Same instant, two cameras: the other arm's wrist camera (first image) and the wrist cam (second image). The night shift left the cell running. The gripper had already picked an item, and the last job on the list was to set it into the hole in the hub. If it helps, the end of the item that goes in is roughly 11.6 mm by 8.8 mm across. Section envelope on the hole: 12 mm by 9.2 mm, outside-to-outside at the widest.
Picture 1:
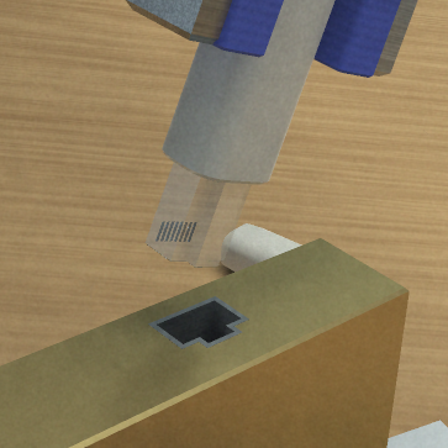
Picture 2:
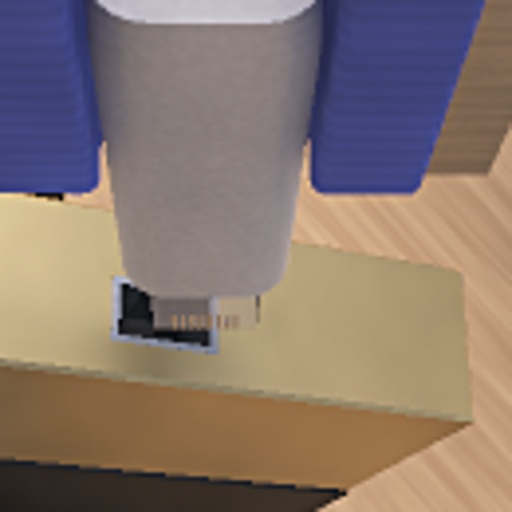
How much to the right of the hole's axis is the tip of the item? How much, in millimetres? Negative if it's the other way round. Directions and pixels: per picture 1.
-3
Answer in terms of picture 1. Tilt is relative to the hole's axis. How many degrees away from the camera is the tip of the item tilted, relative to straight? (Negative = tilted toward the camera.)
-11°
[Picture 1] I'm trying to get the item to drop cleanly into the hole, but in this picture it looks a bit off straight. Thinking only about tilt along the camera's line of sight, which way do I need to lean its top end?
Toward the camera
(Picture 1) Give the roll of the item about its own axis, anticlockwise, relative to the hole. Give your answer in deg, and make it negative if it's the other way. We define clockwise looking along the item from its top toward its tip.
0
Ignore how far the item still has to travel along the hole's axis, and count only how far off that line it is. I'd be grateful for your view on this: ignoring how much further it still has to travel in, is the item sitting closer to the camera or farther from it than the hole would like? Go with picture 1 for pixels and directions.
farther
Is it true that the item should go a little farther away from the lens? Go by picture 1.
No
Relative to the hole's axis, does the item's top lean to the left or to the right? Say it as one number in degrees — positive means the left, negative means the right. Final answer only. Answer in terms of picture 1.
-15
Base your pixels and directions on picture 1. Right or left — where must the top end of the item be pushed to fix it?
It must be pushed to the left.
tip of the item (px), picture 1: x=184, y=253
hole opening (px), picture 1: x=199, y=321
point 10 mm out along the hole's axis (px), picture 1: x=203, y=269
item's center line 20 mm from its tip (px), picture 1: x=225, y=138
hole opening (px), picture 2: x=165, y=315
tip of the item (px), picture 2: x=205, y=303
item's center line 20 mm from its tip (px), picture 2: x=205, y=214
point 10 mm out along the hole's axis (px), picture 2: x=190, y=282
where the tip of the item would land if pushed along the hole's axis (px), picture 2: x=174, y=340
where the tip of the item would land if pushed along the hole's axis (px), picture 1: x=180, y=315
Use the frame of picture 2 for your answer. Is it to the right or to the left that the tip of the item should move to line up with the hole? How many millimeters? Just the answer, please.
left, 1 mm
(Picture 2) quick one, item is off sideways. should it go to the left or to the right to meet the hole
to the left
